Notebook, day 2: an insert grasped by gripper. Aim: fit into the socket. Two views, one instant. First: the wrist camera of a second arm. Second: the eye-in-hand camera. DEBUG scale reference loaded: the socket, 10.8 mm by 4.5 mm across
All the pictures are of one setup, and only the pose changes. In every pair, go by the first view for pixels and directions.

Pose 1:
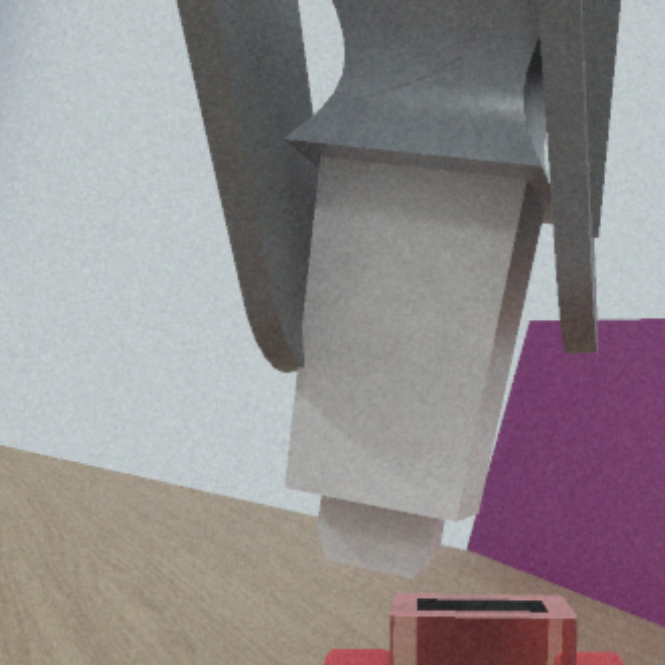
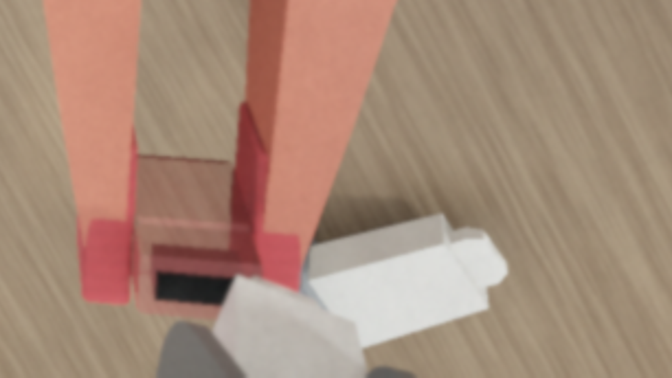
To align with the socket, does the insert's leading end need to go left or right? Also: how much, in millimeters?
right, 8.9 mm
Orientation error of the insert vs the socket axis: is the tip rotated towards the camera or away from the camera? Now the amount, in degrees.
0°
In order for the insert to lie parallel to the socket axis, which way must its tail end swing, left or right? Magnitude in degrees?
left, 9°
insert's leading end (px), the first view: x=373, y=567
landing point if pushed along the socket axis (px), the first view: x=373, y=612

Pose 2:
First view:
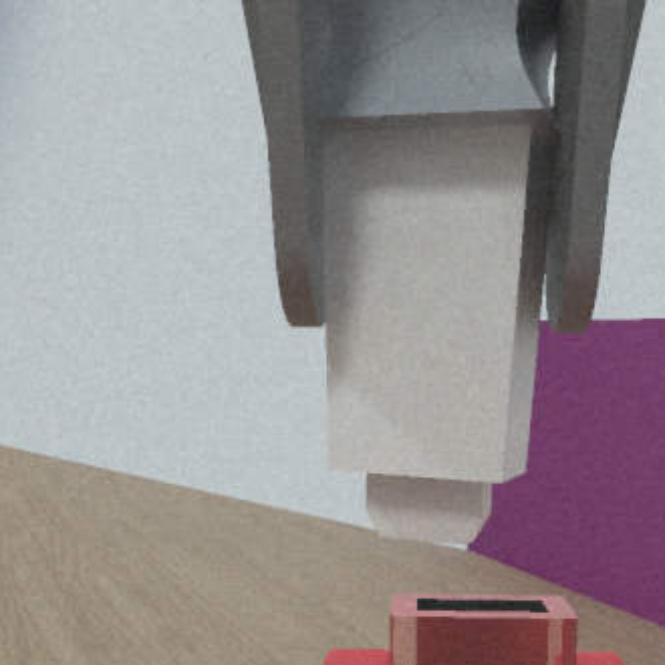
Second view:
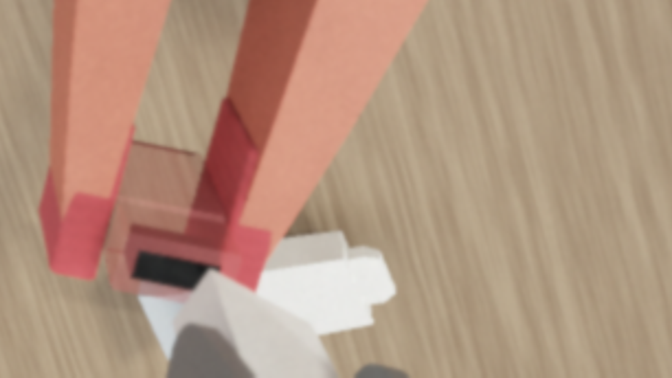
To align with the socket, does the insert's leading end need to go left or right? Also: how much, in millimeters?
right, 4.6 mm
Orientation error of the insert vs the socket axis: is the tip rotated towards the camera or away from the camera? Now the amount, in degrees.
away, 2°
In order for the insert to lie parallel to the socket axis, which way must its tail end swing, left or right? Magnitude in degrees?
left, 1°
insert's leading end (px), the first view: x=427, y=538
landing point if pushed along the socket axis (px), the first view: x=425, y=613

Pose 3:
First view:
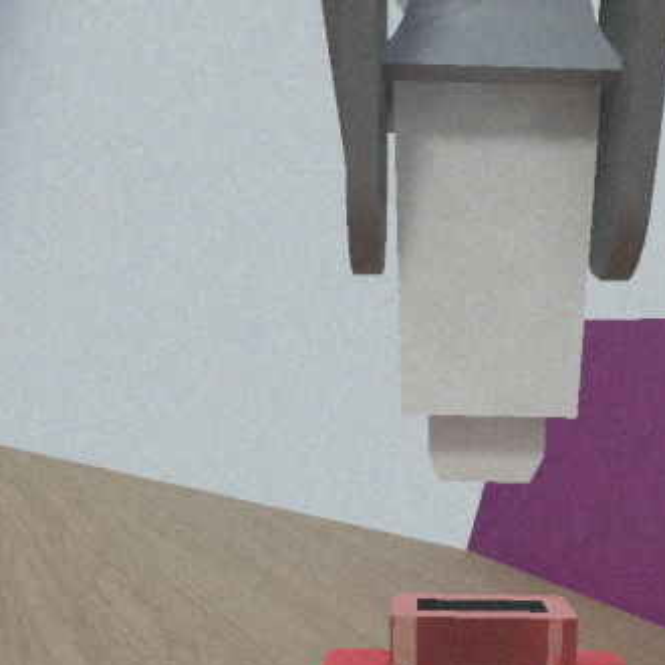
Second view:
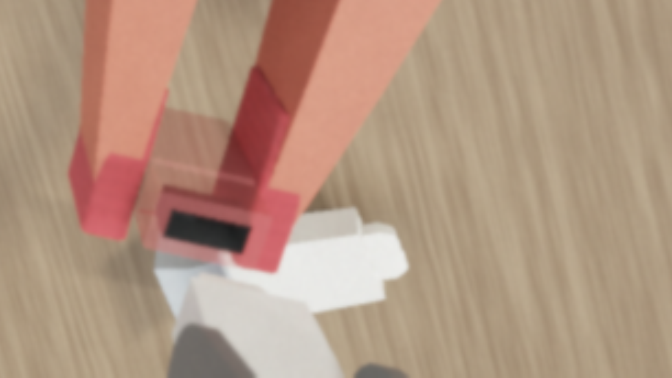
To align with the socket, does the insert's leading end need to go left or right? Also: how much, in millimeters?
0.0 mm
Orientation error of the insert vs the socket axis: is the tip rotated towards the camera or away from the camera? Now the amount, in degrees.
0°
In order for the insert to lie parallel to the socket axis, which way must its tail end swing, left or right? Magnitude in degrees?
0°
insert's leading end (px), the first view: x=484, y=480
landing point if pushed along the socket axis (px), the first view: x=481, y=605

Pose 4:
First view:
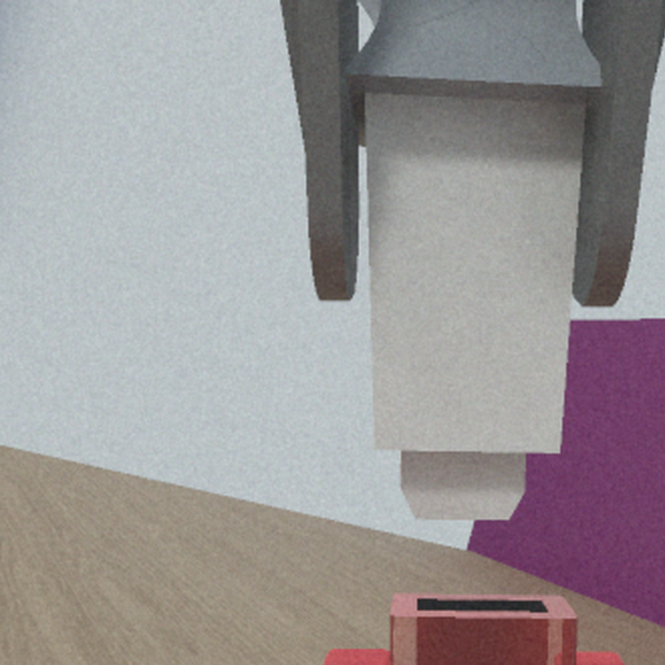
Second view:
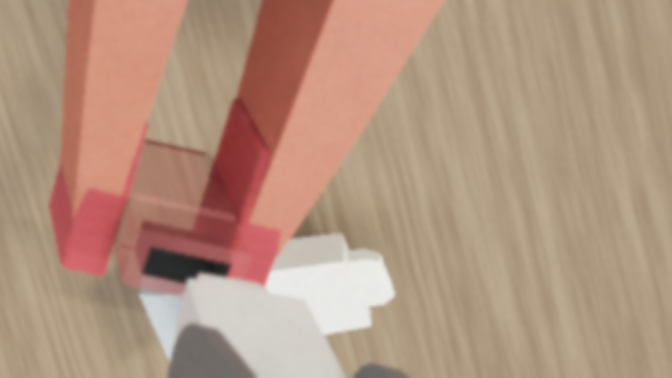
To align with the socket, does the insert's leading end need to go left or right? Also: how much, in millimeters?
right, 1.8 mm
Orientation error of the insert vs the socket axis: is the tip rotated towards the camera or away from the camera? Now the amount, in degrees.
0°
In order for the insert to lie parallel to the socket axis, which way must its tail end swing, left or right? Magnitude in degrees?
0°
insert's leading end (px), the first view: x=460, y=517
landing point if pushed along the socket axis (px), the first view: x=458, y=617

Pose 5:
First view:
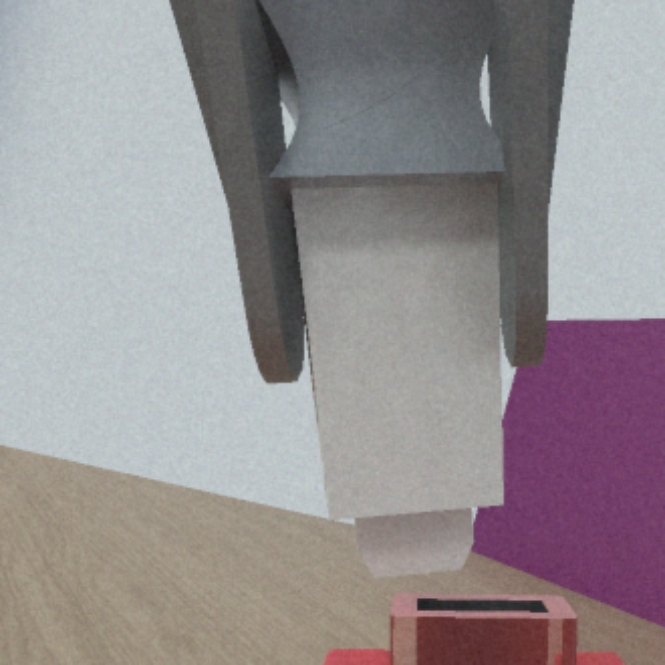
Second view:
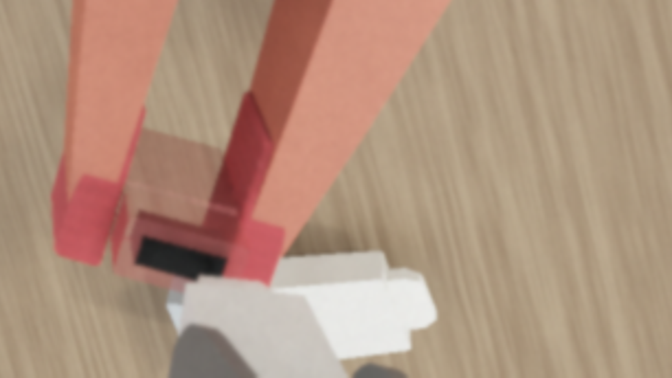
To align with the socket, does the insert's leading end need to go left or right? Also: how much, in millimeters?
right, 5.5 mm
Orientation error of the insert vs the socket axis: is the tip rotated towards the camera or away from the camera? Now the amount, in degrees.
0°
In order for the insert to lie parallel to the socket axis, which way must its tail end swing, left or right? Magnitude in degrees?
right, 5°
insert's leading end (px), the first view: x=416, y=571
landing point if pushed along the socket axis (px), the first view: x=415, y=605
